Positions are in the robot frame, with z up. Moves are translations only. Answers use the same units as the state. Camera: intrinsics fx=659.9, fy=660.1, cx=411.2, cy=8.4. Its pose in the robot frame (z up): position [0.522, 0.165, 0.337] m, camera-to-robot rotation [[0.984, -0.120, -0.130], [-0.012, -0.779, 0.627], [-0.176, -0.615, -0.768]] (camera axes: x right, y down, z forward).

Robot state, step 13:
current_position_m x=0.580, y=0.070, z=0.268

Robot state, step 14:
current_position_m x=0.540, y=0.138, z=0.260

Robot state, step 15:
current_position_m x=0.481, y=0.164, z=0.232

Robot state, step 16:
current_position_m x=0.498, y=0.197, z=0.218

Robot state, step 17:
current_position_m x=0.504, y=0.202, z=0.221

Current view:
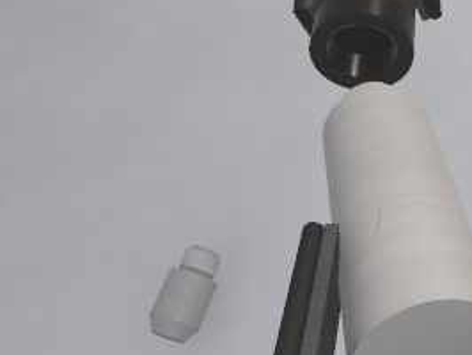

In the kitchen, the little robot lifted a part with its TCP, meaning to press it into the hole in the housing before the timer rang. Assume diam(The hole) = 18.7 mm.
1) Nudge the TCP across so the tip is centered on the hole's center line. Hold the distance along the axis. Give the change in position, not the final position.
x=-0.003, y=0.001, z=0.003
